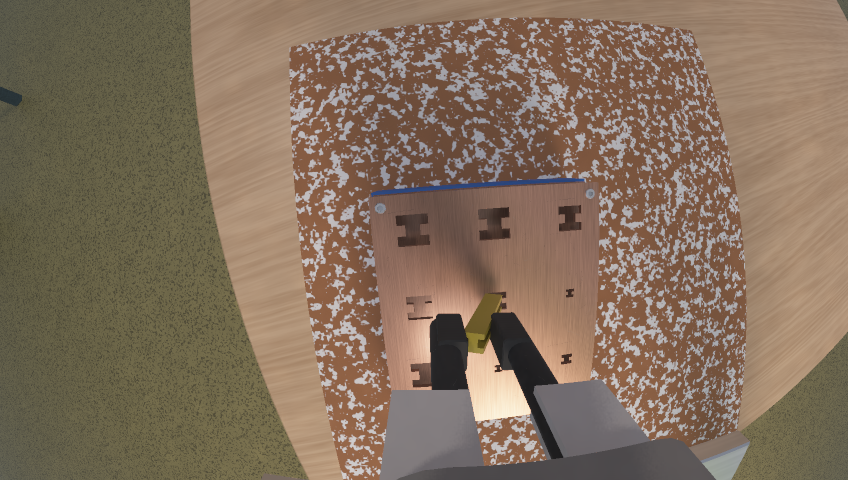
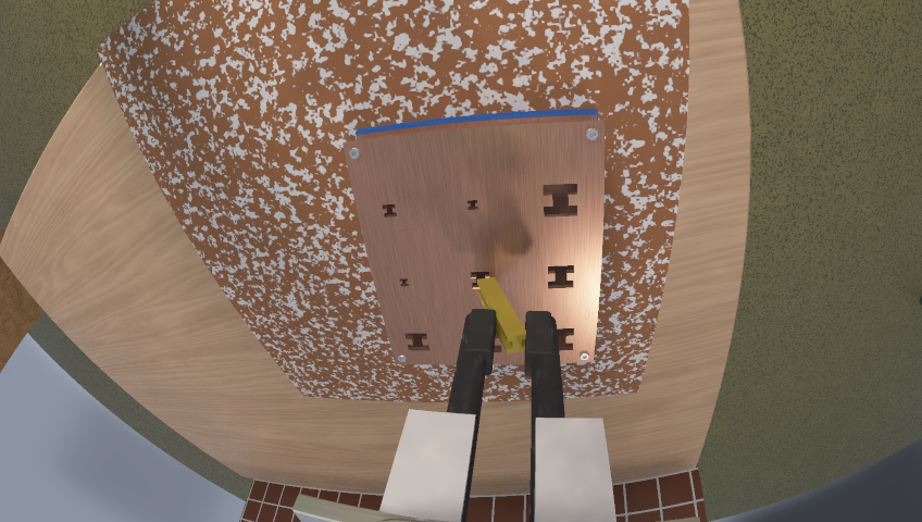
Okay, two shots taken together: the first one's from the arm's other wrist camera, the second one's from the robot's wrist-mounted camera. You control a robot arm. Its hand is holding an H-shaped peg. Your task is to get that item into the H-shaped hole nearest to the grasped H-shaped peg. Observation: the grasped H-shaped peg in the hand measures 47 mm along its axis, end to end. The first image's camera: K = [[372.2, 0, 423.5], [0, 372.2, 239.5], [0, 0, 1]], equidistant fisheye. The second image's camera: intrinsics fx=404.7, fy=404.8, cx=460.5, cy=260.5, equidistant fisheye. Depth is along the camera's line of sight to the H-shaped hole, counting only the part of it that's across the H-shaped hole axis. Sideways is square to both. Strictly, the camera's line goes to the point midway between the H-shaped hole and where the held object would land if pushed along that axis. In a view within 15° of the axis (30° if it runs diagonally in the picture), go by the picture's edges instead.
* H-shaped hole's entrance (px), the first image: [497, 301]
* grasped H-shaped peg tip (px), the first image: [493, 302]
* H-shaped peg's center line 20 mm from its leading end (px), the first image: [486, 317]
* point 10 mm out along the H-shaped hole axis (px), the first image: [501, 308]
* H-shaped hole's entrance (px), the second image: [480, 280]
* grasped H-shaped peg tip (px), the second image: [485, 285]
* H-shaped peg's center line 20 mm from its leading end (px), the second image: [497, 307]
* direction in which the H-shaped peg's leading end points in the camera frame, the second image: [-0.21, -0.44, 0.87]
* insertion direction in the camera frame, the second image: [0.13, -0.48, 0.87]
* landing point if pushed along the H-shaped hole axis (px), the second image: [486, 281]
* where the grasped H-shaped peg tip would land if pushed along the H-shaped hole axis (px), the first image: [492, 299]

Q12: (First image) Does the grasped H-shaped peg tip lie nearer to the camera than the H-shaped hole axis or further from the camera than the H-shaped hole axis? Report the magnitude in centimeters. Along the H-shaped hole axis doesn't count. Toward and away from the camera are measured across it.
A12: 0.21 cm nearer

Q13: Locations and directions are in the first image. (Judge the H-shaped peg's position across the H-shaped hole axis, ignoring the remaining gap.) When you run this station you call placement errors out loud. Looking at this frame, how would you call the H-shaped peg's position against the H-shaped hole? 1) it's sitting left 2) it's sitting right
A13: 1

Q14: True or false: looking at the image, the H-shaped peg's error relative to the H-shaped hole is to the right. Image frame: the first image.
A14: False

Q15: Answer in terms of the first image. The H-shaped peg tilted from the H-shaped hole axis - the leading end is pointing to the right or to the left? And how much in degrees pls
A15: 17° right

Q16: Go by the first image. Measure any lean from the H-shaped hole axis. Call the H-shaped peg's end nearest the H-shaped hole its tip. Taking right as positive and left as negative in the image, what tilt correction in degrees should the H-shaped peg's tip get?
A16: -17°

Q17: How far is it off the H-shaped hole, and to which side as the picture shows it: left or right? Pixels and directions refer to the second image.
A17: 2.9 mm to the right
